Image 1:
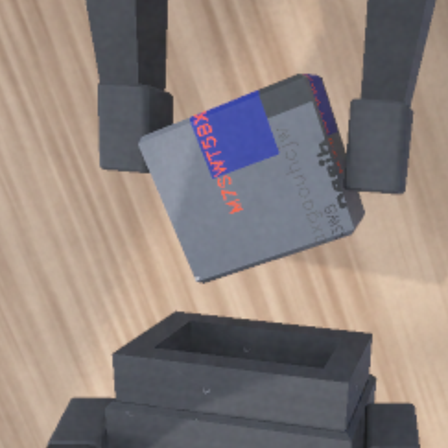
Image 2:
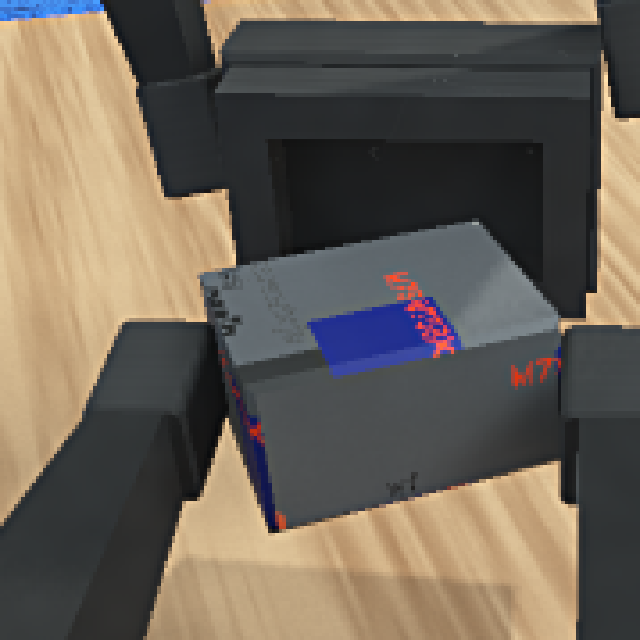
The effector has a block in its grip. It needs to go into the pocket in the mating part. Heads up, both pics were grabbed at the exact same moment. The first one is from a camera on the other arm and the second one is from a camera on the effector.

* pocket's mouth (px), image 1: [251, 342]
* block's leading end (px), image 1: [284, 251]
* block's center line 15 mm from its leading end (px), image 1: [255, 172]
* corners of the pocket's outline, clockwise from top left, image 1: [153, 347], [190, 320], [342, 338], [323, 368]
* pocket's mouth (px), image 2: [408, 212]
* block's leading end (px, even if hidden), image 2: [349, 311]
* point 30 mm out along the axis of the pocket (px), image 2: [378, 335]
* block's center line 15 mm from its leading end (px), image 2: [384, 372]
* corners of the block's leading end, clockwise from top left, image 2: [206, 275], [468, 225], [477, 343], [229, 398]
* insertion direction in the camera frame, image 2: [0.01, -0.54, 0.84]
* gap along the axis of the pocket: 17.8 mm
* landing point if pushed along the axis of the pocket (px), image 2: [369, 242]
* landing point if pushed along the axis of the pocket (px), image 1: [282, 339]

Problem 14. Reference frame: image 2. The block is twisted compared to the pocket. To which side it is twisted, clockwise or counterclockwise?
Counterclockwise

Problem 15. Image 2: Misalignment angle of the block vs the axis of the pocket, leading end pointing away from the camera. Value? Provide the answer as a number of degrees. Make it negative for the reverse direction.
9

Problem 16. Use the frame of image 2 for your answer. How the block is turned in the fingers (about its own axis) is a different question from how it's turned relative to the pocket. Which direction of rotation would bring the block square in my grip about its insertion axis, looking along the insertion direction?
Clockwise

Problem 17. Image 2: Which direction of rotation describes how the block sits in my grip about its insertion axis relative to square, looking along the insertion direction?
Counterclockwise

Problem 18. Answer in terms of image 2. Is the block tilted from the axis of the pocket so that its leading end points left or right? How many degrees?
21° left

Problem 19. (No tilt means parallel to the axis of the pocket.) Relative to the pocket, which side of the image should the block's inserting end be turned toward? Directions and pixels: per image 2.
Right

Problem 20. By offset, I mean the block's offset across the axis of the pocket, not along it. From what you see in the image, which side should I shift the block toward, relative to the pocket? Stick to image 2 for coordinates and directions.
The right

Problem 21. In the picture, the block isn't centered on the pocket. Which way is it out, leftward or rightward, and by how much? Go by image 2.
Leftward, 3.7 mm

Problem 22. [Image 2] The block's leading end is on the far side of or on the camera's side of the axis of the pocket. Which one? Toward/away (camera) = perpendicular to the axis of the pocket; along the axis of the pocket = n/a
far side

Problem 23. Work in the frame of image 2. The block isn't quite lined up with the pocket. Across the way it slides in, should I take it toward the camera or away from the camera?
toward

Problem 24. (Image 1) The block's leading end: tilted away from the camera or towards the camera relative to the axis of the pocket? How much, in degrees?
4° towards
